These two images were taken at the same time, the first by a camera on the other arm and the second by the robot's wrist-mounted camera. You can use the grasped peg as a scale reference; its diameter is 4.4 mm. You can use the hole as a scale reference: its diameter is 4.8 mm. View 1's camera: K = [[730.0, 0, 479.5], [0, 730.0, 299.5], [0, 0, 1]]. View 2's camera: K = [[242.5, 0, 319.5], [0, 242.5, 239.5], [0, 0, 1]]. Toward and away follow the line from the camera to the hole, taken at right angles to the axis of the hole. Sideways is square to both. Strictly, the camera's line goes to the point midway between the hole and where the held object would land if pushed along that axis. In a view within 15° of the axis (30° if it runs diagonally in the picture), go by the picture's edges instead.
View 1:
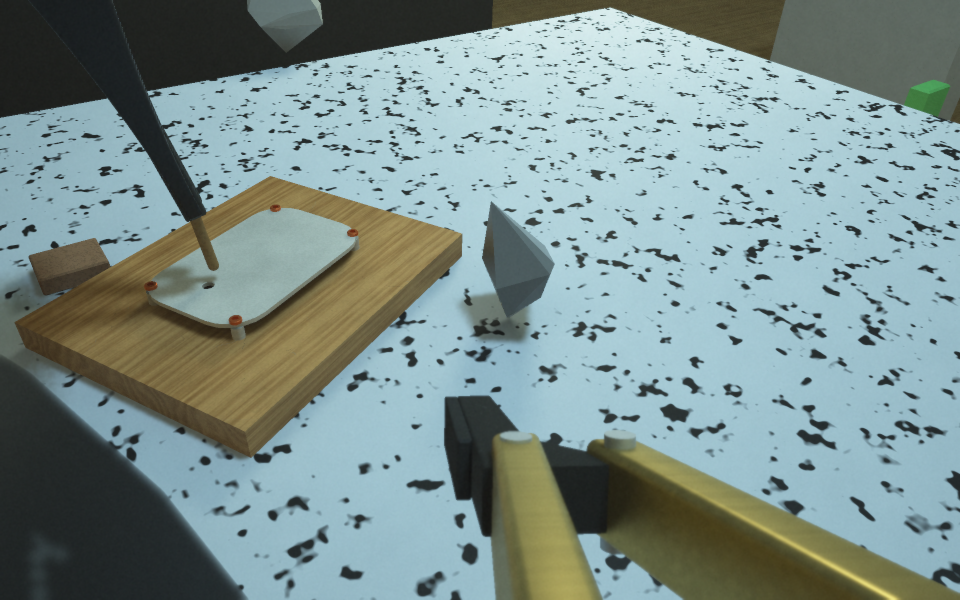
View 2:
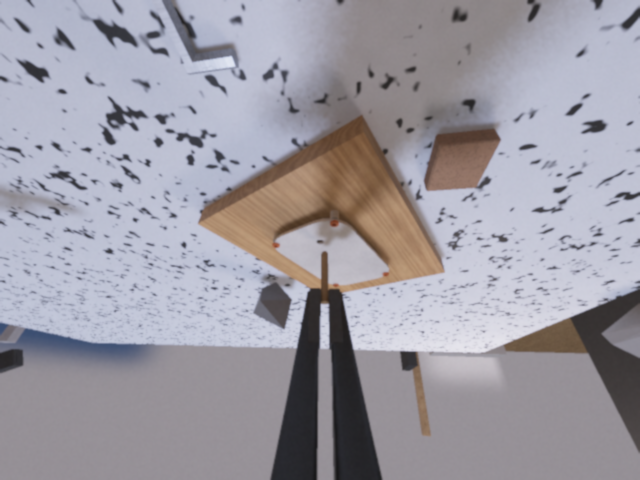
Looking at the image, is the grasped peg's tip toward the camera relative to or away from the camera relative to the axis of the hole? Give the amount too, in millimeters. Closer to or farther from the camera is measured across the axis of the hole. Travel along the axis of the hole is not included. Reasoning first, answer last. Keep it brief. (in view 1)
View 1: leading end at [215, 269], hole at [207, 285]
View 2: leading end at [324, 251], hole at [320, 242]
Let g be the gap along the axis, d the offset away from view 1's camera, and s the offset to the right in view 1
s ≈ 4.0 mm
In view 1 it looks 5.6 mm out along the axis: 0.84 g + 0.55 d = 5.6
In view 2 it looks 3.2 mm across the axis (right is positive): 1.0 d - 0.04 s = 3.2
Solving: g = 4.5 mm, d = 3.4 mm
Answer: away, 3.4 mm
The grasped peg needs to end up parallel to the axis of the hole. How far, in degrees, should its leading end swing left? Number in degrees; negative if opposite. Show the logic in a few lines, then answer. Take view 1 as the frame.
Leading end at [215, 269]
20 mm back along its center line: [199, 228]
If it were straight, that would be at [205, 227]
The difference has a component of 6.4 px left
At about 2.69 px/mm, that's 6.4 / 2.69 = 2.4 mm
Its tail end leans asin(2.4 / 20) = 7° that way, so its leading end points right
Answer: +7
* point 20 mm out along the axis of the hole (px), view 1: [198, 243]
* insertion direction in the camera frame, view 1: [-0.03, 0.81, 0.59]
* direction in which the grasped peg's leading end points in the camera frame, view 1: [0.09, 0.79, 0.60]
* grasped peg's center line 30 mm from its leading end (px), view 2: [324, 293]
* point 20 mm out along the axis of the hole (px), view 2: [318, 270]
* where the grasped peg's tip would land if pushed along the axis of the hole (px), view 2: [324, 245]
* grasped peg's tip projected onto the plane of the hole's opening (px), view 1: [217, 278]
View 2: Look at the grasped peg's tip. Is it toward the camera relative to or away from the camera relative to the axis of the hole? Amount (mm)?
away, 4.2 mm
